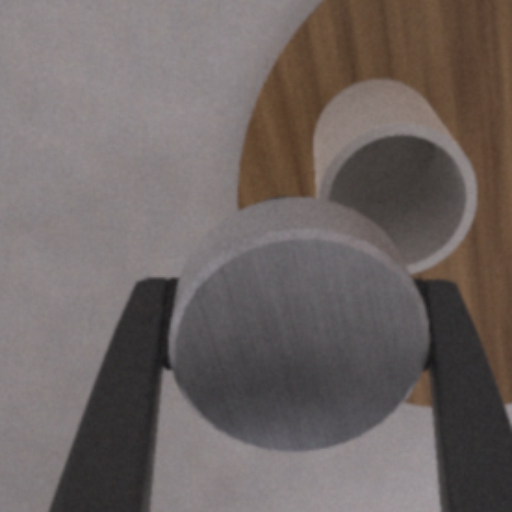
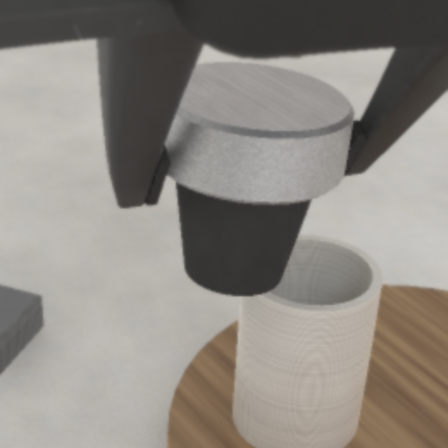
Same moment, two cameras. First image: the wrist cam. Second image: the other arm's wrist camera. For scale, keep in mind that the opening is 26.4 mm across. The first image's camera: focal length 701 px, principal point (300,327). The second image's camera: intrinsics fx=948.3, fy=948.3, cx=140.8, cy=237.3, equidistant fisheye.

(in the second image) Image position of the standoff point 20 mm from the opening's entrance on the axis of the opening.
(321,188)

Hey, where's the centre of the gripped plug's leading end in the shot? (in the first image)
(285,246)

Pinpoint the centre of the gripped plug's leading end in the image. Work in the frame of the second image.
(233,269)

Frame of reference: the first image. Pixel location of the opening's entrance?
(397,204)

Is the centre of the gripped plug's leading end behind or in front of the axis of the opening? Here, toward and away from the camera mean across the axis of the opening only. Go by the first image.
Behind

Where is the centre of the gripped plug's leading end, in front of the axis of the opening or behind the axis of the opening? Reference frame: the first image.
Behind

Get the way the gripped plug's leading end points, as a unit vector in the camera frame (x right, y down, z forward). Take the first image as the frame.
[-0.07, -0.50, 0.86]

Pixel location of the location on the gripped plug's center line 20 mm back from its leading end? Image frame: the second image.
(245,179)

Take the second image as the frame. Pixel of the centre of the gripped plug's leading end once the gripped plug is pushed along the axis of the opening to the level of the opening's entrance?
(231,301)

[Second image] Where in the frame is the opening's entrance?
(312,270)

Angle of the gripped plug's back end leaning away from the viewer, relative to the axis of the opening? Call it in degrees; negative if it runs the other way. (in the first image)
+1

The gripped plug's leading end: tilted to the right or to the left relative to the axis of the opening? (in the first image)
Left

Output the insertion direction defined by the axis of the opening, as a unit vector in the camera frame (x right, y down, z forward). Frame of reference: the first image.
[0.00, -0.50, 0.87]

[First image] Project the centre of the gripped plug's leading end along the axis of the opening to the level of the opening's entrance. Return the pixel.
(286,230)

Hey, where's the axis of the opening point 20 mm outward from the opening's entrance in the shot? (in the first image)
(411,246)

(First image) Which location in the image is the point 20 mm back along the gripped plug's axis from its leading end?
(292,296)

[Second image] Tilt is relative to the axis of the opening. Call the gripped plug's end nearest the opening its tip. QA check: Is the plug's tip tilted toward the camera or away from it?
The tip is tilted 2° toward the camera.

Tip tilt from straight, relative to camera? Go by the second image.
2° toward the camera.

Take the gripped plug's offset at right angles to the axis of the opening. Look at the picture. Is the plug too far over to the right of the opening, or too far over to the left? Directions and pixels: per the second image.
left

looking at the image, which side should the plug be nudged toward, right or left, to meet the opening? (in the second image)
right
